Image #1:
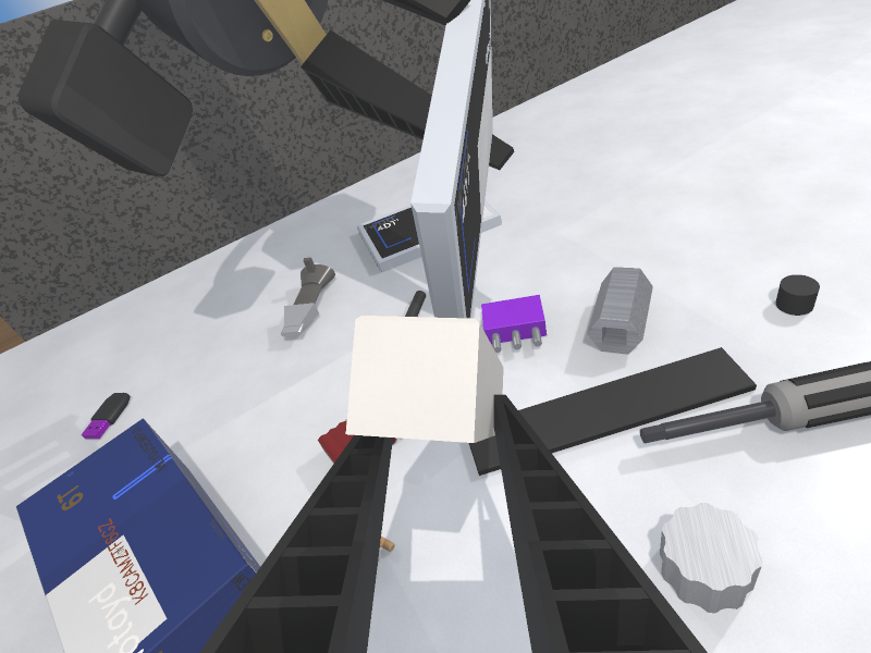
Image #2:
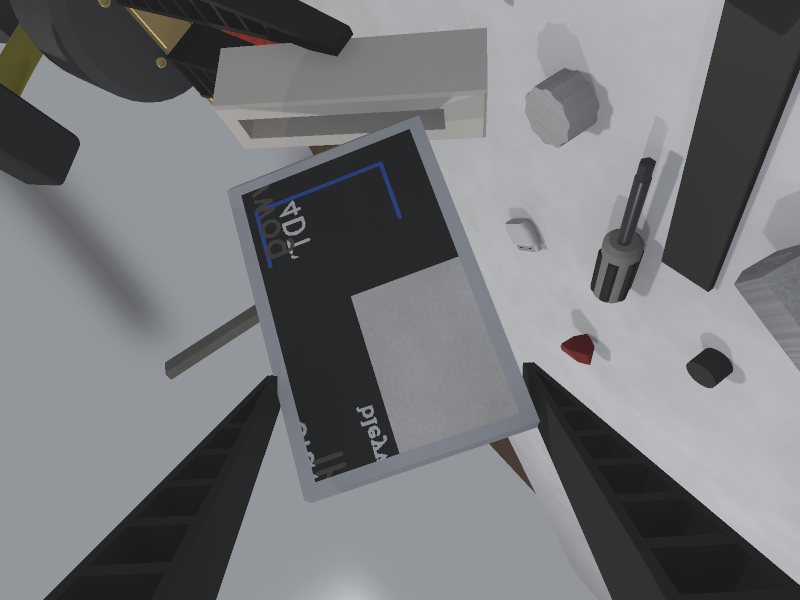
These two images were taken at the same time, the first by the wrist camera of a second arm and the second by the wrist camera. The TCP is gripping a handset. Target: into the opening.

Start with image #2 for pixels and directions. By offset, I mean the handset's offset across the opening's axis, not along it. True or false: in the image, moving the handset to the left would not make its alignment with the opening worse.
False
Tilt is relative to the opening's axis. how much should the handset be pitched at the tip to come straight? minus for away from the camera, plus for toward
+6°
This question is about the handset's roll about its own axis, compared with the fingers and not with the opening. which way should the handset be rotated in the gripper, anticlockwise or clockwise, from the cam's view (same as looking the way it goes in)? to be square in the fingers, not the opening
clockwise
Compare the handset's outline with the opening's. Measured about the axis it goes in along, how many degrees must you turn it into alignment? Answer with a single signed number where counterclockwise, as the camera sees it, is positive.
-2 degrees
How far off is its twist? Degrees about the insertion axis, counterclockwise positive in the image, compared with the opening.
+2
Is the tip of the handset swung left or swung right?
It's swung left.
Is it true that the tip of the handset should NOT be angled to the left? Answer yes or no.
yes
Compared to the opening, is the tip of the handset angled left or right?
Left.
